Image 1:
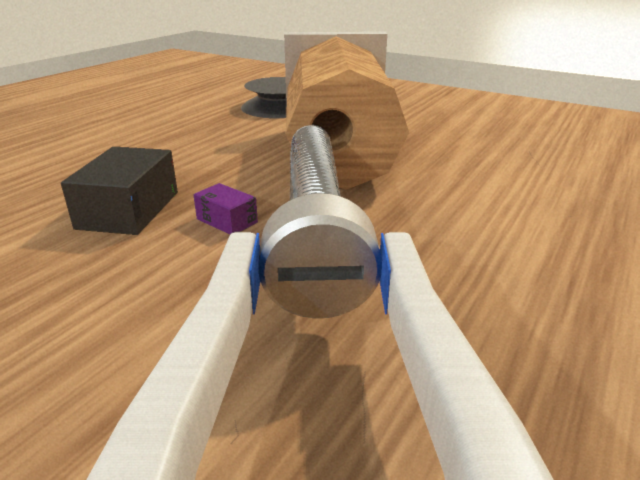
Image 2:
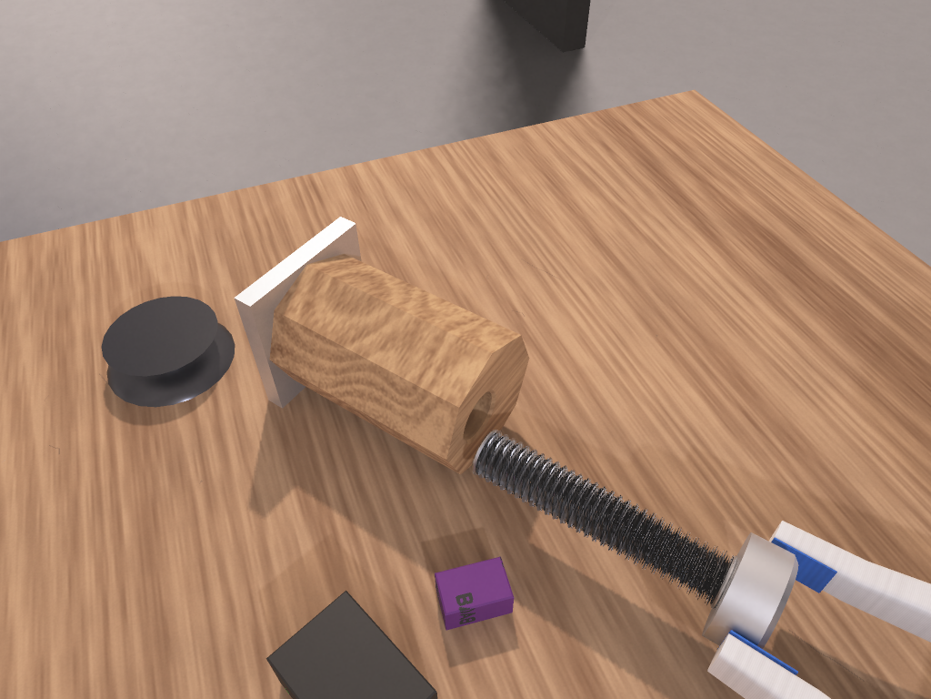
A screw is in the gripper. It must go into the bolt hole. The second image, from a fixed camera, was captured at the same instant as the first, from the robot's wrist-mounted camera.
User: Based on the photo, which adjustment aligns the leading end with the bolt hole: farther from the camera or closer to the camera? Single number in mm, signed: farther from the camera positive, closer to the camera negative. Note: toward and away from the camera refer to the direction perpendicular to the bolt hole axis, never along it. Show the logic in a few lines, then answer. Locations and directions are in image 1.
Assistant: Image 1: leading end at (310, 143), bolt hole at (332, 131)
Image 2: leading end at (484, 451), bolt hole at (479, 417)
Let g be the gap along the axis, d the offset away from image 1's camera, and s the offset to the right in image 1
s ≈ -11.2 mm
In image 1 it looks 3.8 mm out along the axis: 0.33 g + 0.94 d + 0.06 s = 3.8
In image 2 it looks 7.6 mm out along the axis: 0.95 g + 0.29 d + 0.14 s = 7.6
Solving: g = 9.2 mm, d = 1.5 mm
Final answer: -1.5
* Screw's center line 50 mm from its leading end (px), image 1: (314, 186)
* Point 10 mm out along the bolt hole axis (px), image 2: (501, 428)
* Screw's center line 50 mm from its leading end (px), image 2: (601, 515)
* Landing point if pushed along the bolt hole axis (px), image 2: (464, 440)
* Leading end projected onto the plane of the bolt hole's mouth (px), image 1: (310, 137)
